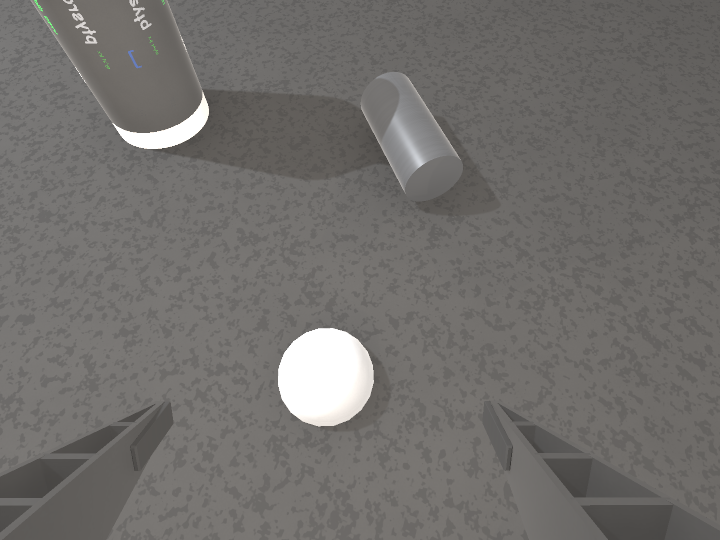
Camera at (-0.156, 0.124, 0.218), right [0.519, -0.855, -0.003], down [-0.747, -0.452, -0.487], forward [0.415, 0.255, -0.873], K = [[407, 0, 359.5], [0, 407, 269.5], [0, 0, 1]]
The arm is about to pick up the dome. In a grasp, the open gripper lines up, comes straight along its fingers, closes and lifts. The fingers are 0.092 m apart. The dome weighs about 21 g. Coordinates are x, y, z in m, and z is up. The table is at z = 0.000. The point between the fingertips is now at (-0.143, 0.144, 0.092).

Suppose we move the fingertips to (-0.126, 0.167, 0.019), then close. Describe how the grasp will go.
It slips out of the fingers as they lift.

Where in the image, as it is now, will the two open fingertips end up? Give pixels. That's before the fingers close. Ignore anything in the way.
(222, 383) and (413, 383)

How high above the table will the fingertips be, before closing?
0.019 m

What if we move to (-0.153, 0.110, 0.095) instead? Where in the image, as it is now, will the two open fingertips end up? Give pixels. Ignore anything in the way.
(236, 517) and (594, 517)

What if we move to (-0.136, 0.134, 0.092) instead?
(214, 409) and (524, 408)

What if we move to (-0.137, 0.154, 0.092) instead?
(163, 377) and (461, 377)

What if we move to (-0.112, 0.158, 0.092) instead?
(206, 308) and (479, 308)

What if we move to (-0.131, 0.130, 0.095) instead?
(230, 399) and (544, 399)

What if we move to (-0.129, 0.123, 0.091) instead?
(258, 408) and (564, 407)

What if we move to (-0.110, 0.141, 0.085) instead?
(256, 335) and (524, 335)
